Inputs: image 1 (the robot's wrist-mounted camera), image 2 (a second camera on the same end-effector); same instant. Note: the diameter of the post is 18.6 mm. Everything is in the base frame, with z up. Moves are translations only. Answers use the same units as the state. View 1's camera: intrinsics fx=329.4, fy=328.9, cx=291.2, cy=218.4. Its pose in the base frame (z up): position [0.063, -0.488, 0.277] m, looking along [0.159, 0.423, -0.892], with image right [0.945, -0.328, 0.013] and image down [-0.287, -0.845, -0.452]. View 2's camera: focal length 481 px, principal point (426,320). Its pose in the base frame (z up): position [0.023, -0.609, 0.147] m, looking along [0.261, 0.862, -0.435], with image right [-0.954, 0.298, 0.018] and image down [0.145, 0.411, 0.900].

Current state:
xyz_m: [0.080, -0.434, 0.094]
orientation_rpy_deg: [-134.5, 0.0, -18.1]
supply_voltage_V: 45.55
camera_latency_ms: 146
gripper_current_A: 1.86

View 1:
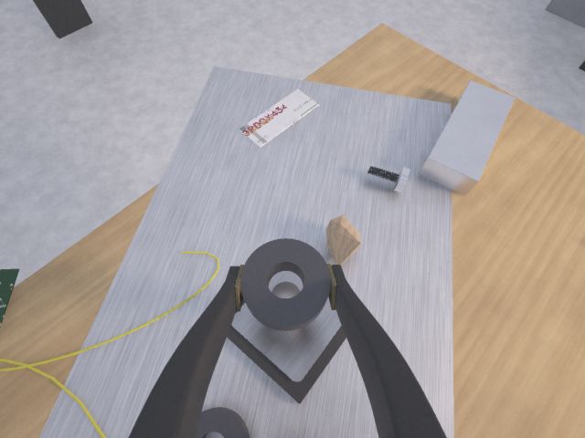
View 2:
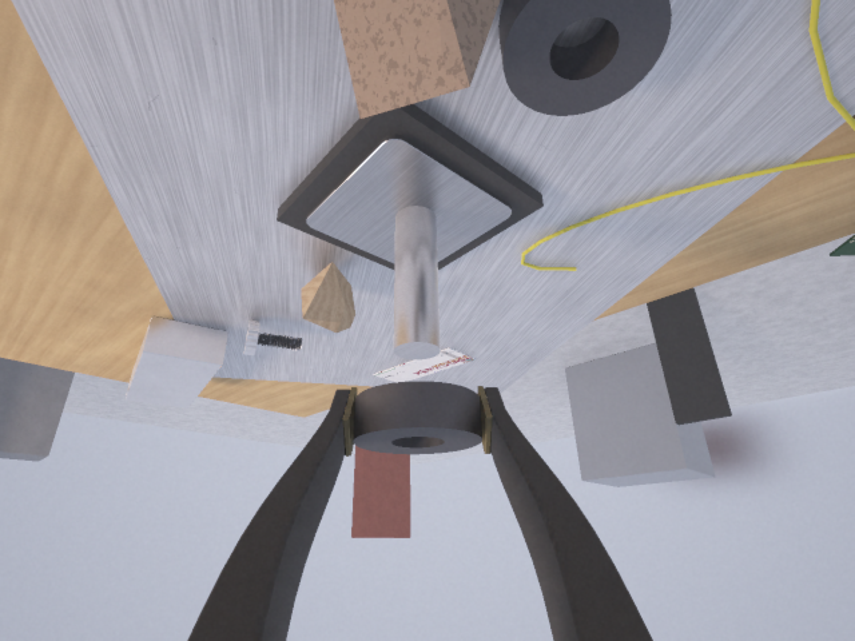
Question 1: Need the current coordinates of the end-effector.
[0.080, -0.434, 0.094]
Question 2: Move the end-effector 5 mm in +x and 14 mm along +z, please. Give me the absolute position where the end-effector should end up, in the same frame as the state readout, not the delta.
[0.085, -0.434, 0.108]
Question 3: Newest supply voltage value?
45.55 V
